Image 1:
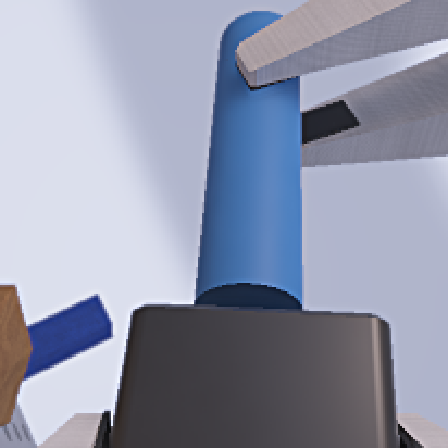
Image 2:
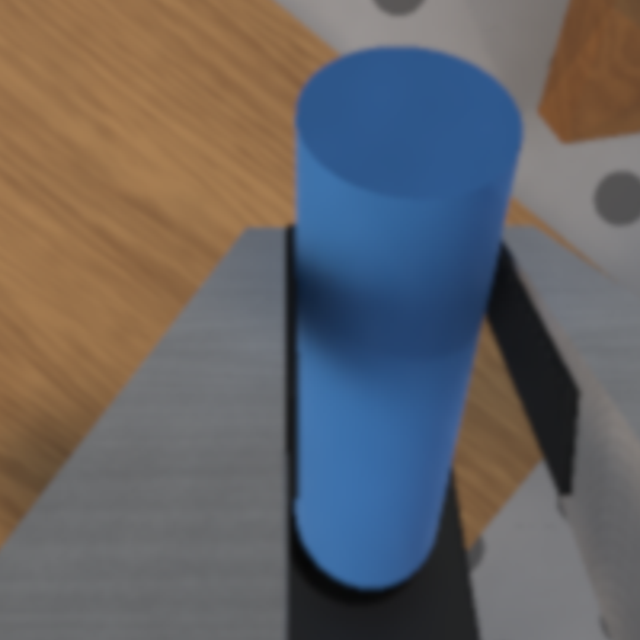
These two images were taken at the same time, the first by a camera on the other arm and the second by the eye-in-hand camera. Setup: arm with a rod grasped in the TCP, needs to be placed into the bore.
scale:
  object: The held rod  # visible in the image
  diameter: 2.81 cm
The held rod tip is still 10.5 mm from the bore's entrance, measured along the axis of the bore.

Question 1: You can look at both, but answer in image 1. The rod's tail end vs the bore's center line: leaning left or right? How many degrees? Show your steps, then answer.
Tip at (247, 311)
50 mm back along its center line: (254, 166)
If it were straight, that would be at (257, 162)
The difference has a component of 3.0 px left
At about 3.34 px/mm, that's 3.0 / 3.34 = 0.9 mm
Its tail end leans asin(0.9 / 50) = 1° that way, so its tip points right
Answer: 1 degree left

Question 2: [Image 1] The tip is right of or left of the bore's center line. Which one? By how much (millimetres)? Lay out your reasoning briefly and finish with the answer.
Tip at (247, 311), bore at (237, 345)
Gap along the axis ≈ 10.5 mm
Pushed straight in, it lands at (245, 349)
Its miss has a component of 8.4 px right
Scale that way ≈ 4.07 px/mm
Offset = 8.4 / 4.07 = 2.1 mm
Answer: 2.1 mm right

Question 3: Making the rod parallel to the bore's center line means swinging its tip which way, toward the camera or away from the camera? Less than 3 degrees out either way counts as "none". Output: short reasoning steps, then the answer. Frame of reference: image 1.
Tip at (247, 311)
50 mm back along its center line: (254, 166)
If it were straight, that would be at (257, 162)
The difference has a component of 3.7 px away from the camera
At about 2.23 px/mm, that's 3.7 / 2.23 = 1.7 mm
Its tail end leans asin(1.7 / 50) = 2° that way, so its tip points toward the camera
Answer: none

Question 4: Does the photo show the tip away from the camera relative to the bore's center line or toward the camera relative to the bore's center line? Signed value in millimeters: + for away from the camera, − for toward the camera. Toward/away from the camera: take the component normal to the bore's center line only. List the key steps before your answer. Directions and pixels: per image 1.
Image 1: tip at (247, 311), bore at (237, 345)
Image 2: tip at (366, 508), bore at (355, 520)
Let g be the gap along the axis, d the offset away from image 1's camera, and s the offset to the right in image 1
s ≈ 2.1 mm
In image 1 it looks 9.0 mm out along the axis: 0.92 g - 0.39 d = 9.0
In image 2 it looks 2.1 mm across the axis (right is positive): 0.99 d + 0.15 s = 2.1
Solving: g = 10.5 mm, d = 1.8 mm
Answer: 1.8

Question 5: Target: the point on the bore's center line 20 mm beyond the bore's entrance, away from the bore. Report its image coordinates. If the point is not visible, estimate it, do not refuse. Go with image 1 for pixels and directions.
(242, 275)

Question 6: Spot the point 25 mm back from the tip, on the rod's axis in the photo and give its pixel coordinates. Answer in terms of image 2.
(372, 445)

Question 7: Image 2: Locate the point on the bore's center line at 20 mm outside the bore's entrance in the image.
(356, 476)

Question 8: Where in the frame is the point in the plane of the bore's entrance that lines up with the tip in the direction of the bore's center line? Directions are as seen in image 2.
(365, 530)

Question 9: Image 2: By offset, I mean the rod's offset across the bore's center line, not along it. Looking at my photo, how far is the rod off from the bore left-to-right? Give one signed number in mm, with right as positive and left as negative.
+2.1 mm

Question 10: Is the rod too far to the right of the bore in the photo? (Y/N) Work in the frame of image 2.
Y

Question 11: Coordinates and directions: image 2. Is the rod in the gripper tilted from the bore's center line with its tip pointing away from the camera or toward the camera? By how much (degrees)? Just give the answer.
1 degree toward
